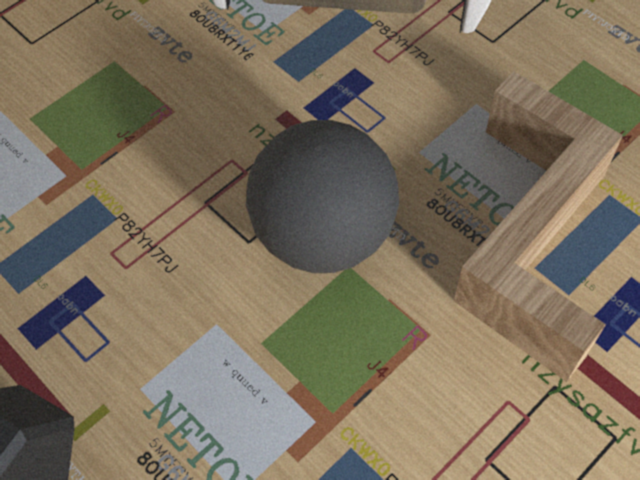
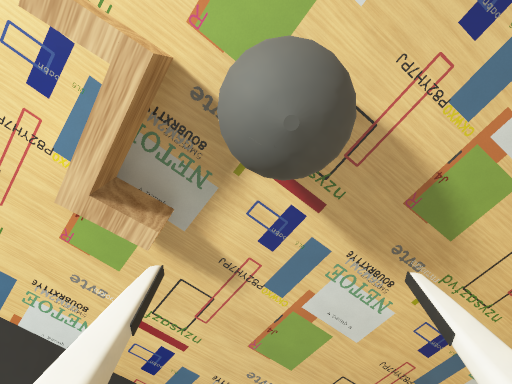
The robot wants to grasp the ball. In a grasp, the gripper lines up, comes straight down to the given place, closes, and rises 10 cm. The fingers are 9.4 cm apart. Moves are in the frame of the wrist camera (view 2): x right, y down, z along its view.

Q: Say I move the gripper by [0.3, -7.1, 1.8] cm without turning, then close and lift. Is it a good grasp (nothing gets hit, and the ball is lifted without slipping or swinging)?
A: Yes

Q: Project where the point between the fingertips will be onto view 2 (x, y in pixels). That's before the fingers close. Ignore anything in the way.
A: [287, 104]

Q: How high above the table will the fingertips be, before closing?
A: 3.8 cm

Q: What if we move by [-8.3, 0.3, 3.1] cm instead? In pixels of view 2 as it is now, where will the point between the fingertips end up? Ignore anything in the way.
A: [111, 261]

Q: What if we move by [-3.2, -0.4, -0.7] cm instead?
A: [197, 266]

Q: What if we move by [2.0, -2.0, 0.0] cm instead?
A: [335, 220]

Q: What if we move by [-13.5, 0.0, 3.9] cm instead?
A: [20, 251]

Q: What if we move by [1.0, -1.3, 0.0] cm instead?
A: [309, 239]

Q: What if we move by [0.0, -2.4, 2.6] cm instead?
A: [278, 208]

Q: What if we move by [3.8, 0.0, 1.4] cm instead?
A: [367, 264]

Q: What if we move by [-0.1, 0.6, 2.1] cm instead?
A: [276, 272]
